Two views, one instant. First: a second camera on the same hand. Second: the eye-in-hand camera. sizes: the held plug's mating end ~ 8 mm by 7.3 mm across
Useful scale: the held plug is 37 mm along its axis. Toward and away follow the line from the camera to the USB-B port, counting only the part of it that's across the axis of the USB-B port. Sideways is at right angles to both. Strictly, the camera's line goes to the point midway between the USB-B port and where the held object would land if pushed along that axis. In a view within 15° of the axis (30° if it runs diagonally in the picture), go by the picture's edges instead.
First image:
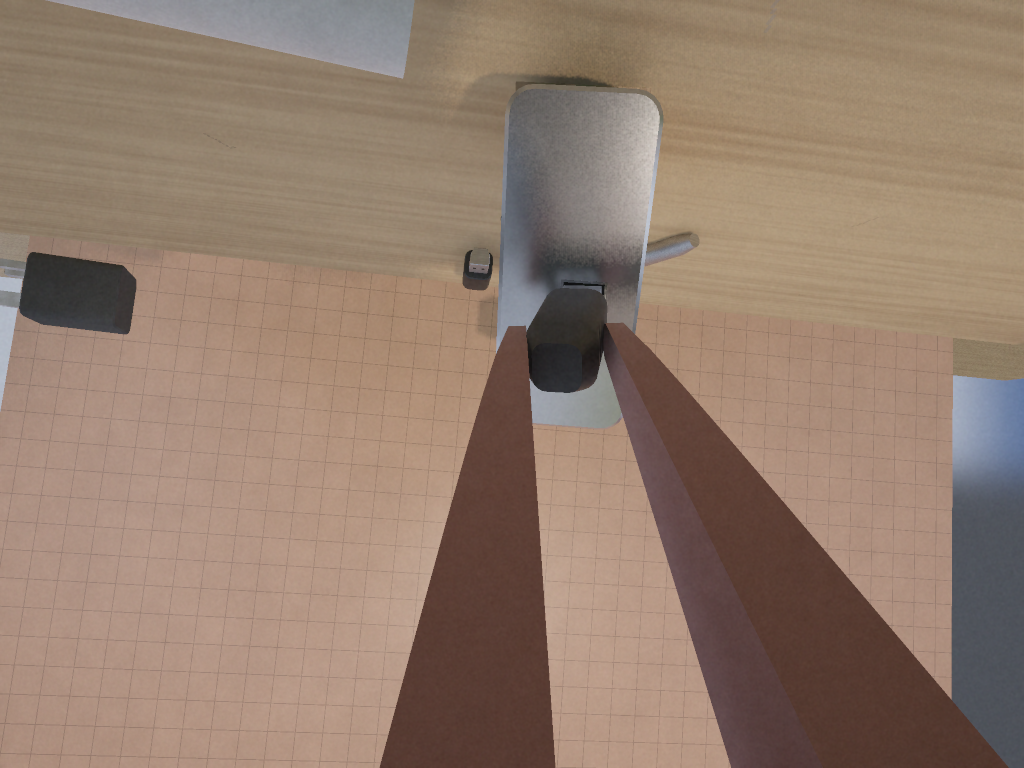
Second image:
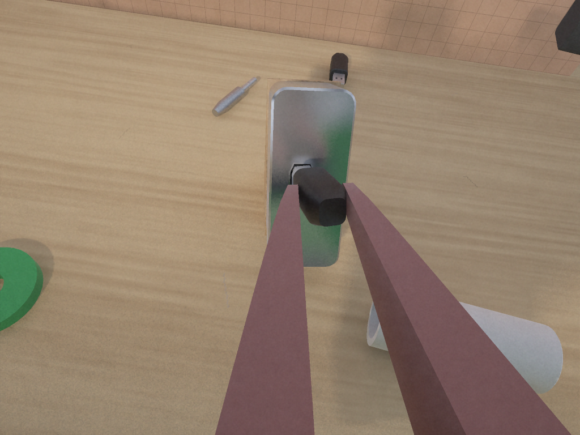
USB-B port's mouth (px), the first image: [582, 301]
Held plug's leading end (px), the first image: [582, 302]
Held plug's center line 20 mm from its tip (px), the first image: [570, 333]
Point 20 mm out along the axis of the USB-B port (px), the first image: [584, 332]
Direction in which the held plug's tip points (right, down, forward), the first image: [0.21, -0.40, 0.89]
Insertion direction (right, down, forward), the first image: [0.08, -0.41, 0.91]
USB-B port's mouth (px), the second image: [301, 174]
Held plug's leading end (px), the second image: [301, 175]
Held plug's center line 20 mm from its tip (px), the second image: [316, 192]
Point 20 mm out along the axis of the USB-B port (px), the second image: [308, 192]
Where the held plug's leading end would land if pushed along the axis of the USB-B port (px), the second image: [301, 174]
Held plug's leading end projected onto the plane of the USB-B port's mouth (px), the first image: [582, 301]

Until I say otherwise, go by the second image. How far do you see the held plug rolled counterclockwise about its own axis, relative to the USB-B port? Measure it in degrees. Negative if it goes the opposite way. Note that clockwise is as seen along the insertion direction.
+5

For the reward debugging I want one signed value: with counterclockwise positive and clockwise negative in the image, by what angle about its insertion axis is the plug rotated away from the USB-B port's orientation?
5°

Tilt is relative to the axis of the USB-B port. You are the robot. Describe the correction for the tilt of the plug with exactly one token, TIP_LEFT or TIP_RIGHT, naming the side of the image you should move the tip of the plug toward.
TIP_RIGHT

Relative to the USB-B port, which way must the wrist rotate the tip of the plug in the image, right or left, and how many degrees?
Right, 7 degrees
